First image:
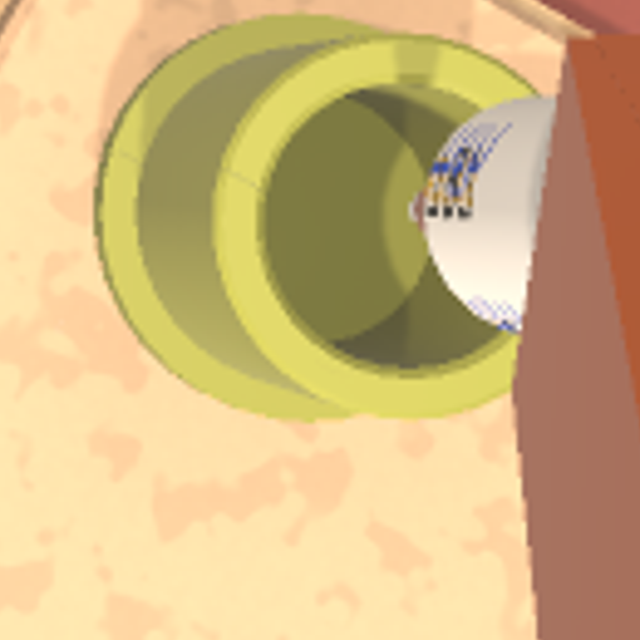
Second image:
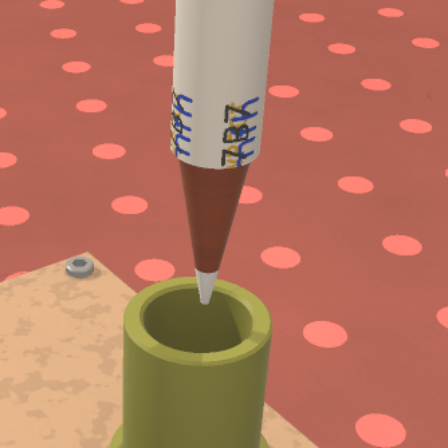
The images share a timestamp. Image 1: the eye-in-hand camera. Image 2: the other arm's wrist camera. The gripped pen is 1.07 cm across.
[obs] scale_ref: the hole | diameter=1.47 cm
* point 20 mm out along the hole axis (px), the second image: [205, 185]

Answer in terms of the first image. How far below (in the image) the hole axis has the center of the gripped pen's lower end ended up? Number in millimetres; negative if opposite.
-0.8
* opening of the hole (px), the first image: [407, 225]
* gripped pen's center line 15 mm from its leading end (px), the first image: [497, 213]
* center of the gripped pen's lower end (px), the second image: [204, 302]
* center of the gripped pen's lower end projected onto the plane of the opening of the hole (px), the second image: [203, 318]
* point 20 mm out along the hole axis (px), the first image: [511, 234]
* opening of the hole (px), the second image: [197, 316]
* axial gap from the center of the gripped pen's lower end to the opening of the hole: 2.6 mm
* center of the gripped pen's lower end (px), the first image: [418, 209]
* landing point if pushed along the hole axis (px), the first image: [406, 208]
